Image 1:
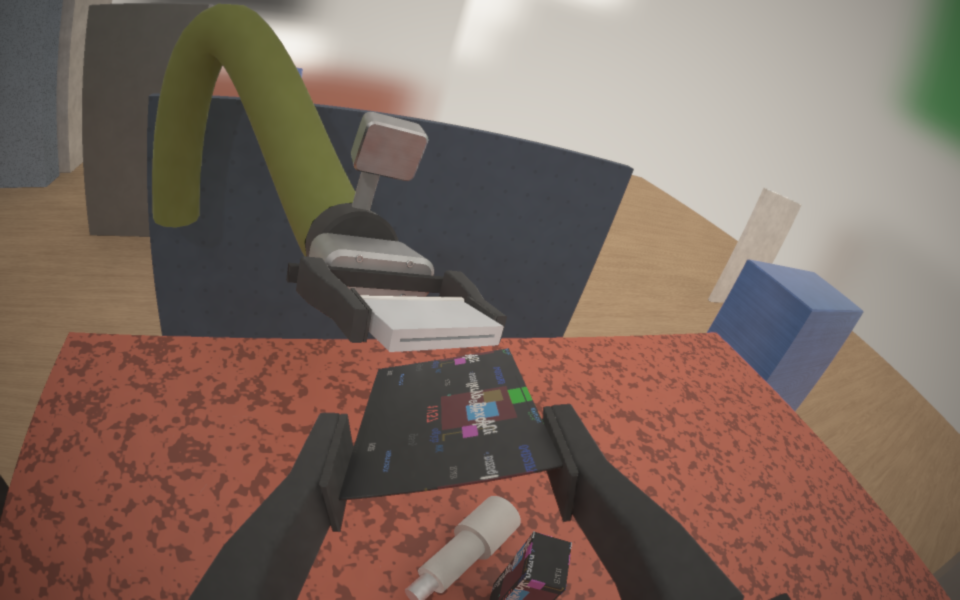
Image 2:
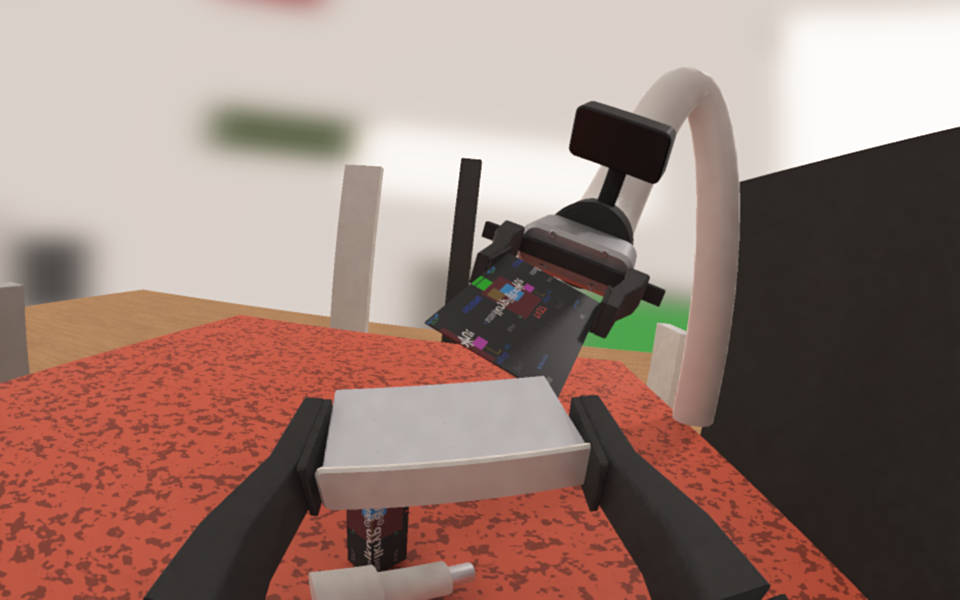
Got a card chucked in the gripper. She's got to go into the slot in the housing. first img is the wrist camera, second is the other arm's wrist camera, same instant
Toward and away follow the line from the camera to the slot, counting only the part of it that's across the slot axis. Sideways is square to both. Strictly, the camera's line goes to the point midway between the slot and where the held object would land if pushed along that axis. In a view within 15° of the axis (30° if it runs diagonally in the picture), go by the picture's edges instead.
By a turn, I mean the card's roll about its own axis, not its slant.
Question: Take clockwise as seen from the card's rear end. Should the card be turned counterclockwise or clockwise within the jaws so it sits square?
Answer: clockwise
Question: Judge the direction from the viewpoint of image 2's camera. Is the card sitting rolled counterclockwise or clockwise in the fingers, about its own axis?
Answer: clockwise
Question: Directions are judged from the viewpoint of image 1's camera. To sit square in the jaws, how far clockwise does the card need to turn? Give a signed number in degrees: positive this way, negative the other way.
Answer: 8
